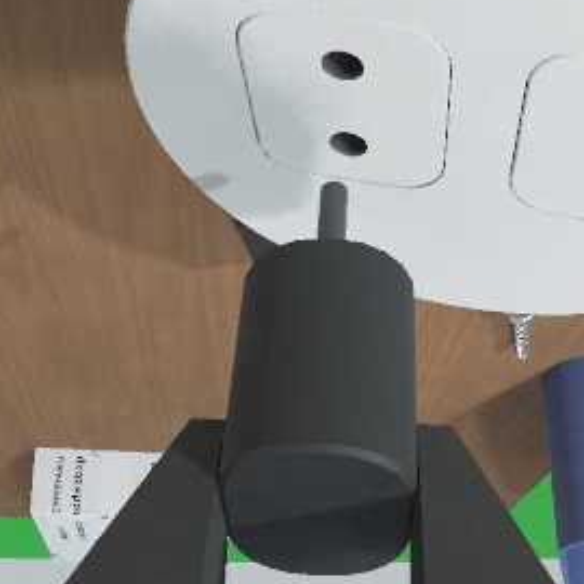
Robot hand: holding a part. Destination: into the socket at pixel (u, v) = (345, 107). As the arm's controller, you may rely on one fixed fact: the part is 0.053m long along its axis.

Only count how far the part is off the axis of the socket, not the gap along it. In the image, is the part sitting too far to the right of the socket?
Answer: Yes
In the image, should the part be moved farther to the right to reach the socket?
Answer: No
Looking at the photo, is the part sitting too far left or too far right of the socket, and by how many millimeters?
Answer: Too far right, 3.5 mm
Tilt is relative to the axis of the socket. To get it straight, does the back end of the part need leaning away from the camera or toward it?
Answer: Away from the camera
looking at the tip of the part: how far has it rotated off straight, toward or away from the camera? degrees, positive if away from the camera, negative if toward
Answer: +15°
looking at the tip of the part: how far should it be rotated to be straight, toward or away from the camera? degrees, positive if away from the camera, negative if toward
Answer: -15°
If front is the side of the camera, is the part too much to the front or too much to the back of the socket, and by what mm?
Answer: Too much to the back, 18.4 mm.
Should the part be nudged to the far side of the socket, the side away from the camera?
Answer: No
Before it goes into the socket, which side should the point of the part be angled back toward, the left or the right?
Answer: It should be angled back toward the right.
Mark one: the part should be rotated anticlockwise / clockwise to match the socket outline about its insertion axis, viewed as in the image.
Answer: anticlockwise
